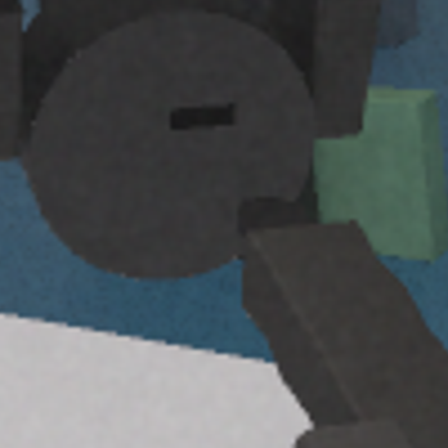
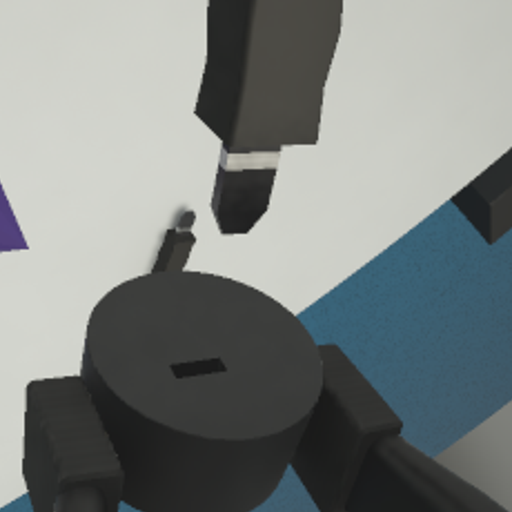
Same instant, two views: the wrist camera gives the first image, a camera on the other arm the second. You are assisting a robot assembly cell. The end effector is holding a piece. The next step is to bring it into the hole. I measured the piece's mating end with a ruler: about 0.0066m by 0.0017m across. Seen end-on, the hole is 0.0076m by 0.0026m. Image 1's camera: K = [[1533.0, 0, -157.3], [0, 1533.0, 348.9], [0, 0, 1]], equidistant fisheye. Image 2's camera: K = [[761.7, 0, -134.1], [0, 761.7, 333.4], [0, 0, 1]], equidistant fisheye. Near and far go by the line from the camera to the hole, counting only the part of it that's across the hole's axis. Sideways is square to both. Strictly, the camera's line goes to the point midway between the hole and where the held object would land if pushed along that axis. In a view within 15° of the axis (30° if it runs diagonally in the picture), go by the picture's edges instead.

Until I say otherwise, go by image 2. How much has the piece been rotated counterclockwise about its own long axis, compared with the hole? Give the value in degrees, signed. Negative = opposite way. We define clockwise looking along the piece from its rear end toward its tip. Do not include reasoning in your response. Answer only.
0.0

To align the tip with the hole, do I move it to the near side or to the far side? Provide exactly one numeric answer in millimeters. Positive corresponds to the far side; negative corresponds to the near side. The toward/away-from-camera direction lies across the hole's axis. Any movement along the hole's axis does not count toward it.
0
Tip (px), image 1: (259, 201)
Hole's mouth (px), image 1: (202, 117)
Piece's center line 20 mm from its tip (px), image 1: (324, 303)
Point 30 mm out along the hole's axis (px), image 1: (287, 244)
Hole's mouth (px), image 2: (198, 367)
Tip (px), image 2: (233, 232)
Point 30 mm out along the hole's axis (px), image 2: (249, 161)
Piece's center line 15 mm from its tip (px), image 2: (258, 110)
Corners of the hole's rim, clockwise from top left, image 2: (169, 364), (219, 357), (227, 370), (176, 378)
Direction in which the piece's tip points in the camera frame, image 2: [0.08, 0.75, 0.65]
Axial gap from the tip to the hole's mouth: 21 mm
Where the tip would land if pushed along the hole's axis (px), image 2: (198, 367)
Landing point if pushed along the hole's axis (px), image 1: (202, 117)
